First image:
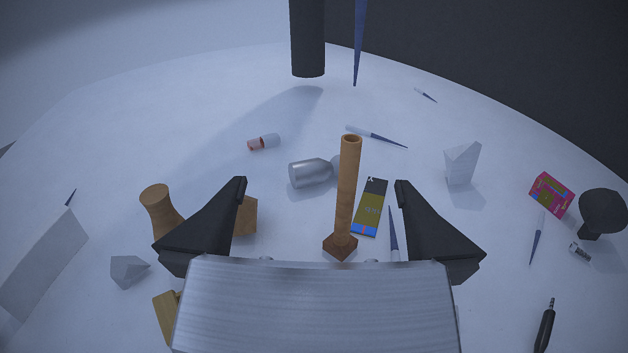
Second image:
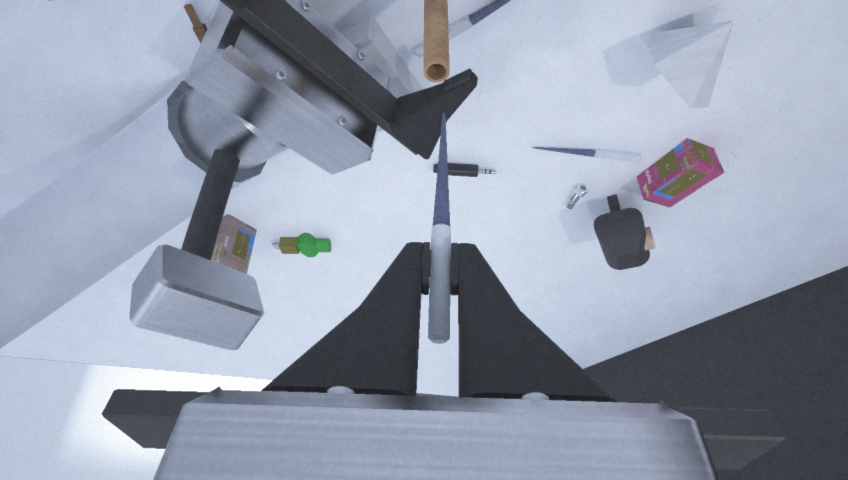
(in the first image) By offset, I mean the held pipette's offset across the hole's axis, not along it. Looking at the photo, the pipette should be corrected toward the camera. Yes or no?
Yes

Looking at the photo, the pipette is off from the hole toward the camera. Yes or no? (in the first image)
No

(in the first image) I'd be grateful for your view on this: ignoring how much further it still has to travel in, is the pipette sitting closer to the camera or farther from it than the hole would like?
farther

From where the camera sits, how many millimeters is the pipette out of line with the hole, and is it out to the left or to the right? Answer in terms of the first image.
0.7 mm, to the left

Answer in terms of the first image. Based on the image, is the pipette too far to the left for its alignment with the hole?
Yes

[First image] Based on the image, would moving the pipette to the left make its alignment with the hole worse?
Yes

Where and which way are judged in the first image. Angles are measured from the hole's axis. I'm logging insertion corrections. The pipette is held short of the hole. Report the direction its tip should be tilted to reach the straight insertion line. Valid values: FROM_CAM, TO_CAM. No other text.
TO_CAM
